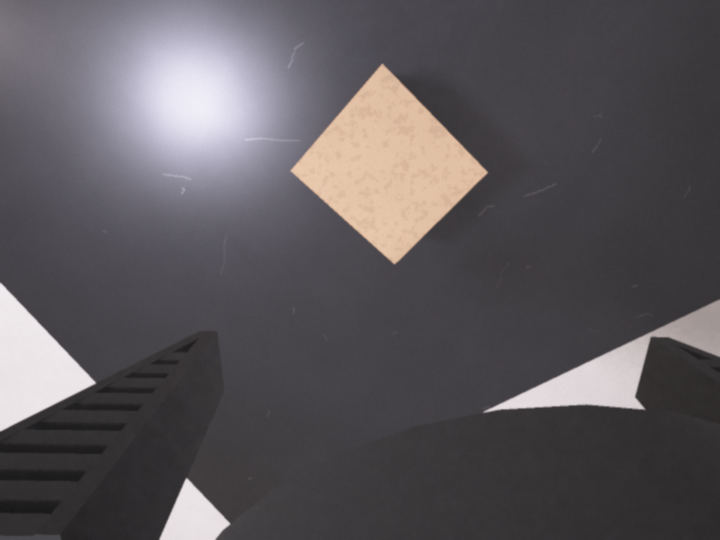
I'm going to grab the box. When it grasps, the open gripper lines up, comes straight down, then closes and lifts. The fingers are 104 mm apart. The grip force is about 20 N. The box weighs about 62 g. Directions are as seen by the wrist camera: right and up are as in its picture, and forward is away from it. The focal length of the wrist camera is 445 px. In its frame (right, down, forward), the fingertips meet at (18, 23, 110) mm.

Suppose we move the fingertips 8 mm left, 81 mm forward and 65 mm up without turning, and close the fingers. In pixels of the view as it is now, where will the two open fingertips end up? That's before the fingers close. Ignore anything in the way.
(262, 170) and (504, 173)

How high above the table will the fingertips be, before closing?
71 mm

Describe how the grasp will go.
The fingers miss it, and close on air.
